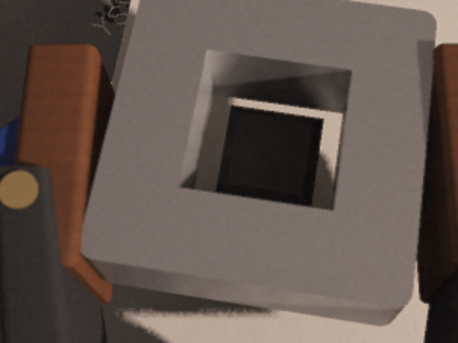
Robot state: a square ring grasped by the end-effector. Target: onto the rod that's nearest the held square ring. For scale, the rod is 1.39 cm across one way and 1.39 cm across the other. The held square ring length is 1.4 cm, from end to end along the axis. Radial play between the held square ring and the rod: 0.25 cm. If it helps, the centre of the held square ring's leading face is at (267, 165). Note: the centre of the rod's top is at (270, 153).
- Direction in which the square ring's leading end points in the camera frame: [0.00, 0.39, 0.92]
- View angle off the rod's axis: 16°
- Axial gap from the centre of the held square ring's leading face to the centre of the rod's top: 2 mm
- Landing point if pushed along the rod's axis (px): (267, 168)
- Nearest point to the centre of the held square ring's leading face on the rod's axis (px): (270, 150)

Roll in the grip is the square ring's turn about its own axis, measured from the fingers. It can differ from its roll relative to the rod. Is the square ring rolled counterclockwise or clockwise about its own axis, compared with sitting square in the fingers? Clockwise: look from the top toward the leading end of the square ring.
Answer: Clockwise

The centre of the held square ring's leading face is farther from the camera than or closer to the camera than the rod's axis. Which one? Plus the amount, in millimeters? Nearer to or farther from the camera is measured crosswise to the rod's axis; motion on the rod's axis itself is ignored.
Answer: 2 mm closer

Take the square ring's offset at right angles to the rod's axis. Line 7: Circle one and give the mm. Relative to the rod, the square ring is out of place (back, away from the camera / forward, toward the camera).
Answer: Forward, toward the camera, 2 mm

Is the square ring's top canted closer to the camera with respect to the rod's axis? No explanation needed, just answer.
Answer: No

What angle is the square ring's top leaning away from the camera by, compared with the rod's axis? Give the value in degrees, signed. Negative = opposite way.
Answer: 4
